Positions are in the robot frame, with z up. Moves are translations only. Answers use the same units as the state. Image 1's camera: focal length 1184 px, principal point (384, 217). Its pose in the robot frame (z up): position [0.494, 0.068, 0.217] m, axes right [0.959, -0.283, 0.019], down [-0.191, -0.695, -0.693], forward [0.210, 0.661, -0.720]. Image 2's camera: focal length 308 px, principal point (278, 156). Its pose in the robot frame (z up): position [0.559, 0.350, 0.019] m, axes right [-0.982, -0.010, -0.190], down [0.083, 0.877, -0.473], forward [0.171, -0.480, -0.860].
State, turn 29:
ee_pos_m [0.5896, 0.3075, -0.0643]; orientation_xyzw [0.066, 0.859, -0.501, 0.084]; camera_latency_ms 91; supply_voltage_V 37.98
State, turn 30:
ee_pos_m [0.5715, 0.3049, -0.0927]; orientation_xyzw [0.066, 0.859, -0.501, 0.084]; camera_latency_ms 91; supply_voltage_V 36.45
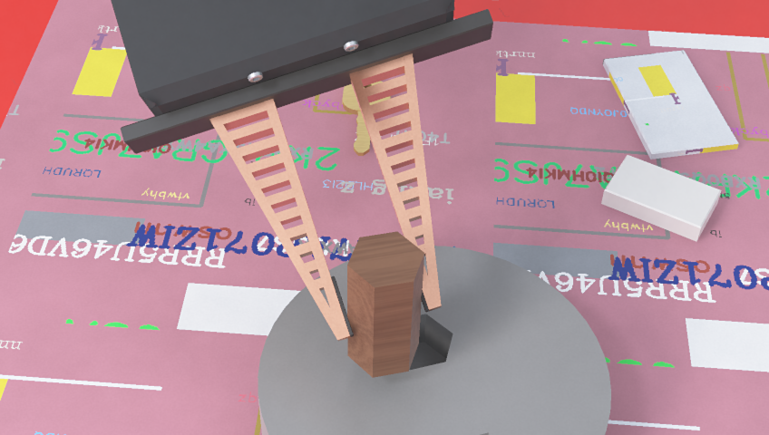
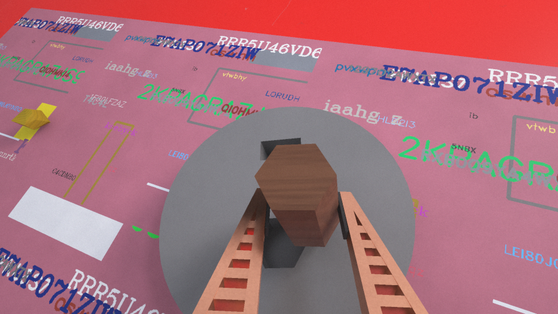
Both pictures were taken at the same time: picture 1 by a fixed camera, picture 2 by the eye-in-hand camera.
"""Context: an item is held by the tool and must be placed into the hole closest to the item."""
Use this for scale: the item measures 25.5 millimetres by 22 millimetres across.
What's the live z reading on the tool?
-0.0927
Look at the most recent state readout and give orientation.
[0.066, 0.859, -0.501, 0.084]
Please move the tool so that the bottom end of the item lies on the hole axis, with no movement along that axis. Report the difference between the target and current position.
[0.0153, 0.0066, 0.0000]
